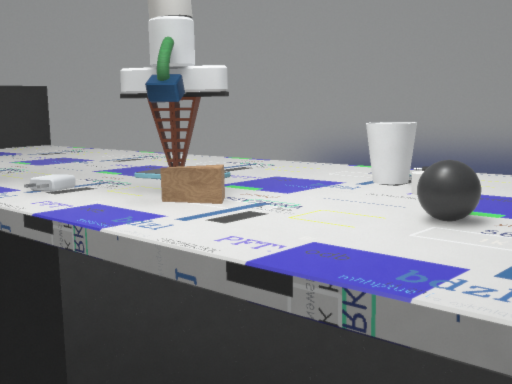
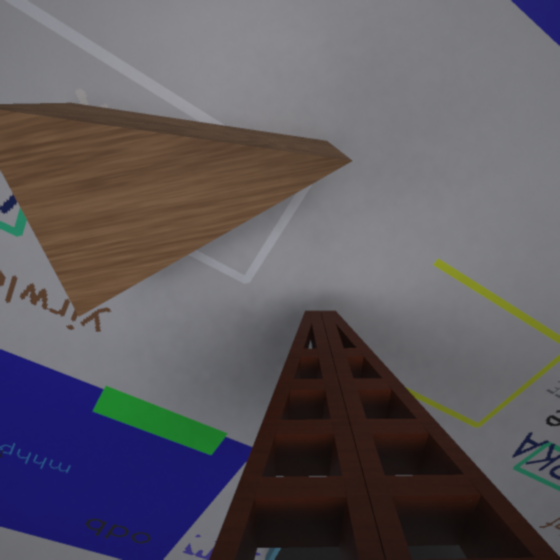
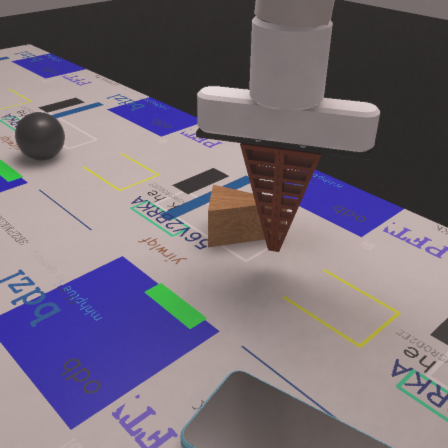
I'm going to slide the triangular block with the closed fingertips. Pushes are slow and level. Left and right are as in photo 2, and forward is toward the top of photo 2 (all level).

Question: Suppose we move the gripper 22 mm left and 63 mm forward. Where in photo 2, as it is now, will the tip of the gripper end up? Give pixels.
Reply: (241, 100)

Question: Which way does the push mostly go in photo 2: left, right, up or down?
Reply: up

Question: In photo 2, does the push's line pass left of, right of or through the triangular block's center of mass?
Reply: Right of it

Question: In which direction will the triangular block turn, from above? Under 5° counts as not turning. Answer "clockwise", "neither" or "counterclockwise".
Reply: counterclockwise
